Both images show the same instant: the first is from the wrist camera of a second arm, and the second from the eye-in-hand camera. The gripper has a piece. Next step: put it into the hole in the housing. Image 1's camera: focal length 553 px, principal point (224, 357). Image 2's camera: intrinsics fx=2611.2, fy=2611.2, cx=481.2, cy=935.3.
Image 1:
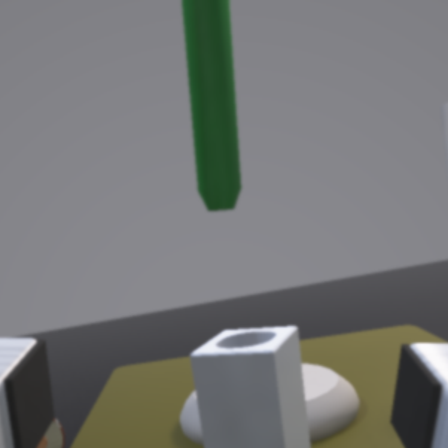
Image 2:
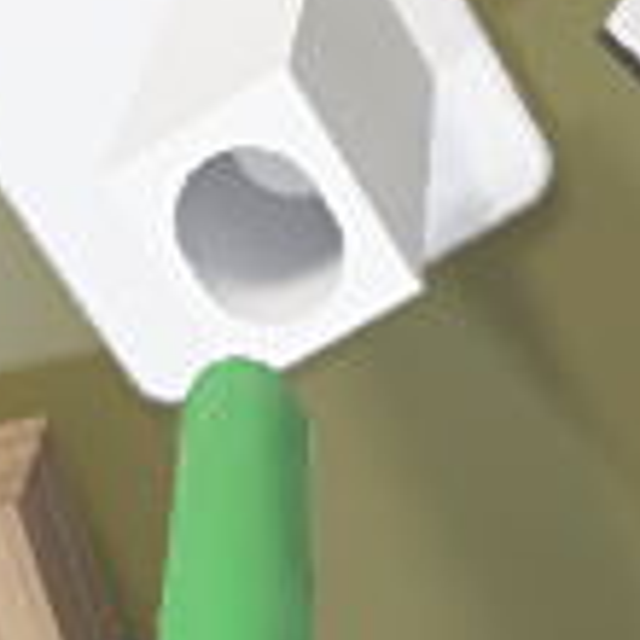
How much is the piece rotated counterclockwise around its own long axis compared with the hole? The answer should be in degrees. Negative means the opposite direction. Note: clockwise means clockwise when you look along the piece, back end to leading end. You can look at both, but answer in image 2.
-3

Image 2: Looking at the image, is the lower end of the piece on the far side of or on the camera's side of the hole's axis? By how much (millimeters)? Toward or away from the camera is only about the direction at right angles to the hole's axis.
Far side, 3 mm

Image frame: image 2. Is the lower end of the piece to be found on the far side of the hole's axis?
Yes

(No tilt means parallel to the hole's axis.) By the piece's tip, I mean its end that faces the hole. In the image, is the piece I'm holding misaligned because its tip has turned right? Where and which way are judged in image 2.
No

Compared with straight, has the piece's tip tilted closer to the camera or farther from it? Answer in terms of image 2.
Farther from the camera.

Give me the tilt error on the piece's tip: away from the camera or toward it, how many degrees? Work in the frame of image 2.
Away from the camera, 2°
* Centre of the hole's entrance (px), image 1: (246, 339)
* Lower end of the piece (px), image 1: (221, 210)
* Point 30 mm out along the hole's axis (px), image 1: (227, 198)
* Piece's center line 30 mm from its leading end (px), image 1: (208, 44)
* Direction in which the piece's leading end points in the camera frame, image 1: [0.08, 0.96, 0.28]
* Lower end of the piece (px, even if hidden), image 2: (249, 403)
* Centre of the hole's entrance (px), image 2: (259, 237)
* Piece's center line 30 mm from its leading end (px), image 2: (241, 569)
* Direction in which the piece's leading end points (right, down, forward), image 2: [-0.06, -0.52, 0.85]
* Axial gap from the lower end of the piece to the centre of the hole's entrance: 28 mm
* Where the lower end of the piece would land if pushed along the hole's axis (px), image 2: (276, 275)
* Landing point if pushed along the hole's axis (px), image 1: (239, 343)

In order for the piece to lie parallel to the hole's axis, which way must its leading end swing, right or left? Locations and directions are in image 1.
Right

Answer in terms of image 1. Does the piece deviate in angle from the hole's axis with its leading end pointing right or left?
Left
